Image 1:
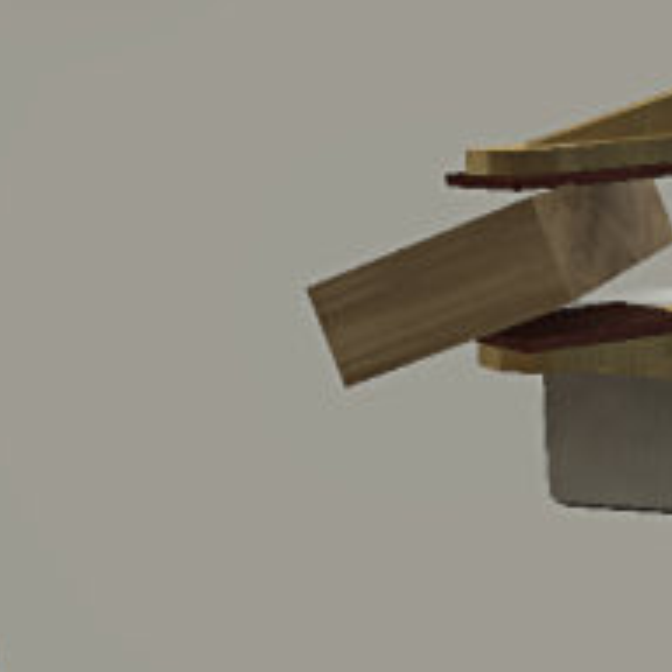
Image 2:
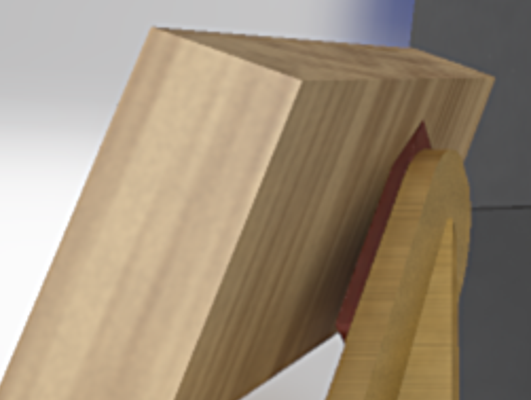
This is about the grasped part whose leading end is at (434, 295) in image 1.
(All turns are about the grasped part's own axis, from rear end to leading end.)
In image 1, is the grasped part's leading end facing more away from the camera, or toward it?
Toward
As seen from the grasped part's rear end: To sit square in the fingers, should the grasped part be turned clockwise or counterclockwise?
Counterclockwise
